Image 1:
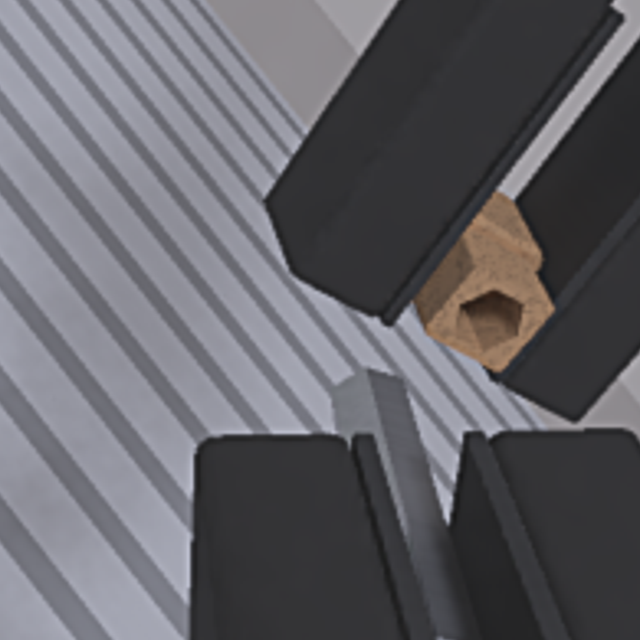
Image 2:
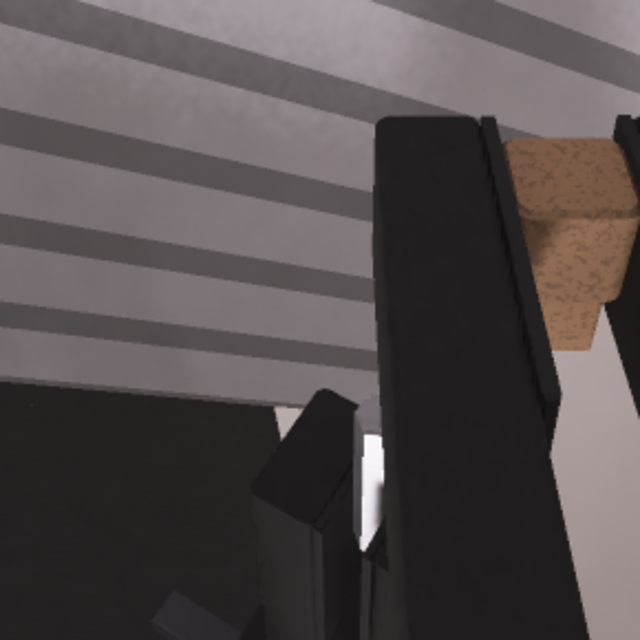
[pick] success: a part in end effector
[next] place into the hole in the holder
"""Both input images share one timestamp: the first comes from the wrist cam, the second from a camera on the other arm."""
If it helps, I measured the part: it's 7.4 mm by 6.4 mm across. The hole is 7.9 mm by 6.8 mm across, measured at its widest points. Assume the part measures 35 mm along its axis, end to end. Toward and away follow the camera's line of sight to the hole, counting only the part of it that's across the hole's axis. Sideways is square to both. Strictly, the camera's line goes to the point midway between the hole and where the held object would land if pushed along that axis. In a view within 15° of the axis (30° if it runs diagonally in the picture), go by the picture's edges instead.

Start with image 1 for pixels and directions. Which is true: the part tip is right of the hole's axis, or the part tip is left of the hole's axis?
left
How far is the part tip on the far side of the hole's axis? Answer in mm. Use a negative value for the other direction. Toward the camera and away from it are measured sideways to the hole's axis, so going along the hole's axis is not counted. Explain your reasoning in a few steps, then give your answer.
Image 1: tip at (367, 397), hole at (488, 320)
Image 2: tip at (380, 413), hole at (540, 318)
Let g be the gap along the axis, d the offset away from image 1's camera, and s the offset to the right in image 1
s ≈ -13.3 mm
In image 1 it looks 2.0 mm out along the axis: 0.56 g + 0.82 d + 0.06 s = 2.0
In image 2 it looks 17.9 mm out along the axis: 0.64 g - 0.62 d + 0.45 s = 17.9
Solving: g = 24.5 mm, d = -13.3 mm
Answer: -13.3
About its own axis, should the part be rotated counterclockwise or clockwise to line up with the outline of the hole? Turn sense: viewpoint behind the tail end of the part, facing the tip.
clockwise
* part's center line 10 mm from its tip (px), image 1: (384, 465)
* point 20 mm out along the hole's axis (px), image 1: (537, 428)
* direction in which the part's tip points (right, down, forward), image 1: [0.02, -0.60, 0.80]
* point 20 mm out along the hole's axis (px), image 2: (521, 414)
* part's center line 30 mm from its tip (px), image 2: (375, 519)
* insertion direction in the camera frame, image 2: [-0.01, -0.78, -0.63]
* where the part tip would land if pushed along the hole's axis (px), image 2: (385, 299)
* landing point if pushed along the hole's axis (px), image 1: (328, 266)
